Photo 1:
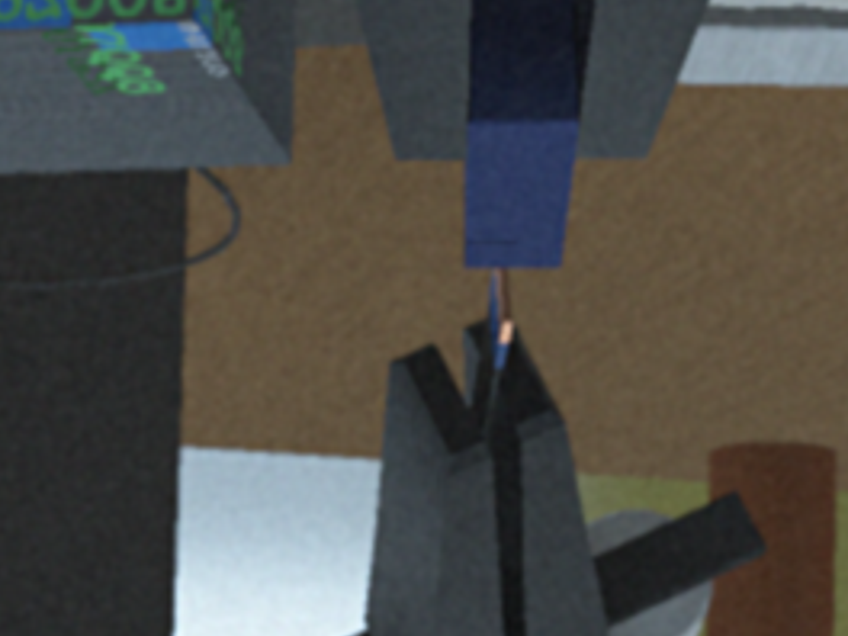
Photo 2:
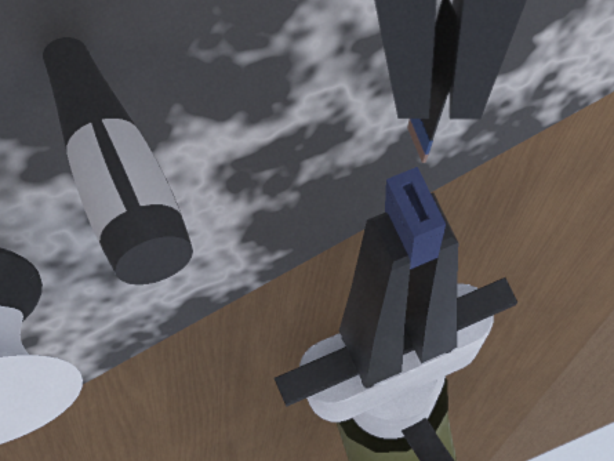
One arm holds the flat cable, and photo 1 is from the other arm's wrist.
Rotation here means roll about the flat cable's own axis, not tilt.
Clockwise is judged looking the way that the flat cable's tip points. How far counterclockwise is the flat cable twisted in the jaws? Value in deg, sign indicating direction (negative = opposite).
22.2
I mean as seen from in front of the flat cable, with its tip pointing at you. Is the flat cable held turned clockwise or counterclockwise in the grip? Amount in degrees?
Clockwise, 22.2°
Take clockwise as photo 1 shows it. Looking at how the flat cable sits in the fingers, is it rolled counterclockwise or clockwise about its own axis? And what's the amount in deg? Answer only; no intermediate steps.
Clockwise, 22.2°
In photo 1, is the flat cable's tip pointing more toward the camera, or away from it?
Toward
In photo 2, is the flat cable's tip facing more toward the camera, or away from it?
Away
